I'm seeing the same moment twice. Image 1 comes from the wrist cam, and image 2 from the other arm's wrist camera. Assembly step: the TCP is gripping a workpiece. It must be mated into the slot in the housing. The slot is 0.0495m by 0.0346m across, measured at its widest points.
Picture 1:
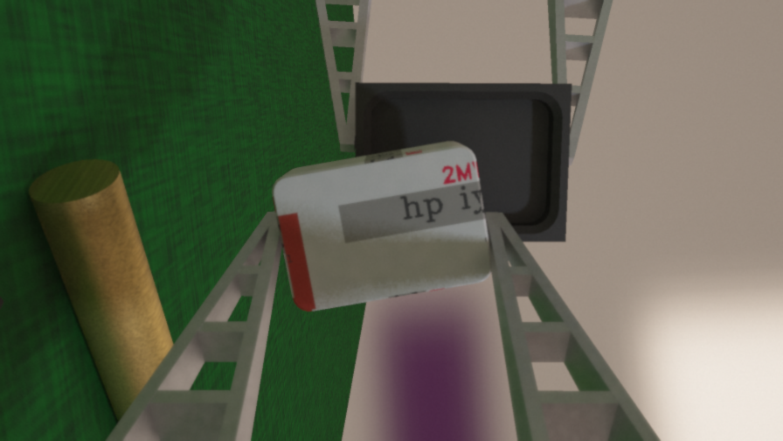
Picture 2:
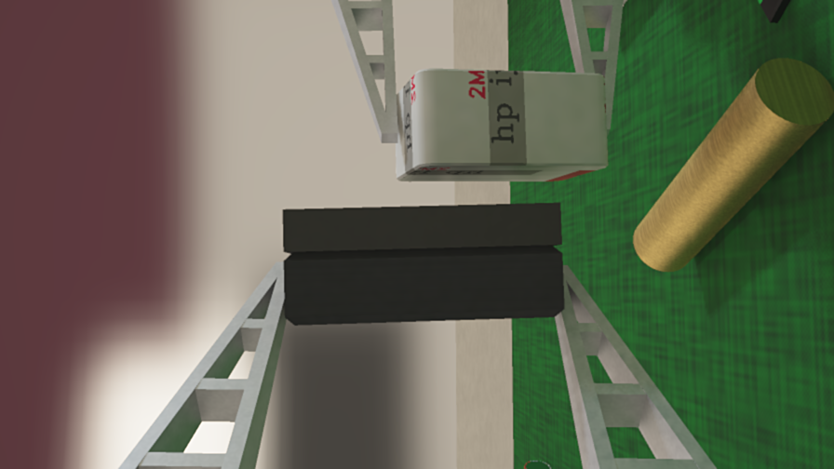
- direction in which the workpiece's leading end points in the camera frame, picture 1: [-0.01, -0.15, 0.99]
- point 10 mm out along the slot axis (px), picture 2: [416, 171]
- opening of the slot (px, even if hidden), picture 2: [417, 213]
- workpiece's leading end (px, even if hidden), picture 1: [383, 216]
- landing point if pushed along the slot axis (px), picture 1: [383, 210]
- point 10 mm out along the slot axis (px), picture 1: [466, 166]
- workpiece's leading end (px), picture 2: [498, 174]
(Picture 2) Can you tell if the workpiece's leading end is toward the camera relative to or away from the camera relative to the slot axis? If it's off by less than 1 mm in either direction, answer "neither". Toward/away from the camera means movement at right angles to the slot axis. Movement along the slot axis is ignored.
away
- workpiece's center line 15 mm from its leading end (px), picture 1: [383, 225]
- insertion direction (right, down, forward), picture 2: [0.03, 1.00, -0.05]
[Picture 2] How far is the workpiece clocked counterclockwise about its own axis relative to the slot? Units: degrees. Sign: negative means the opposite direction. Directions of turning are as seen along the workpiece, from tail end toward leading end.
10
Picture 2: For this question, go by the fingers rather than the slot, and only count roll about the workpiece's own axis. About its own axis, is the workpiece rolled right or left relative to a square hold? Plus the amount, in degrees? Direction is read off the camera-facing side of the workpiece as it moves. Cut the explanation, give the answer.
10 deg right
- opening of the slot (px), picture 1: [462, 163]
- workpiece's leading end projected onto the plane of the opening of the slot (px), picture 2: [499, 215]
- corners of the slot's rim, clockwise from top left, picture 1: [370, 98], [555, 99], [551, 226], [370, 226]
